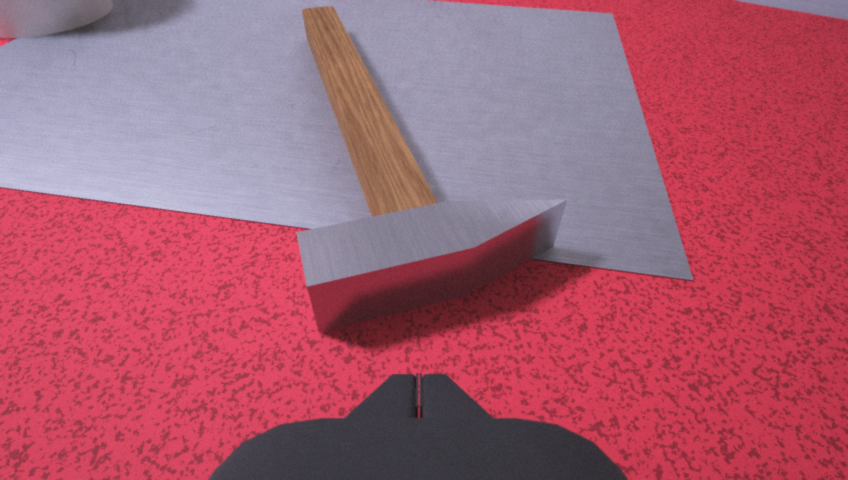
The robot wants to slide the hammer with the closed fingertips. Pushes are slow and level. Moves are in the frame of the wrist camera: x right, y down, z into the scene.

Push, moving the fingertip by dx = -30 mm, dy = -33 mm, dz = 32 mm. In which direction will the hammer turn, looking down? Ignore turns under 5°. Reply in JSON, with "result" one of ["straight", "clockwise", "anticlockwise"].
{"result": "clockwise"}
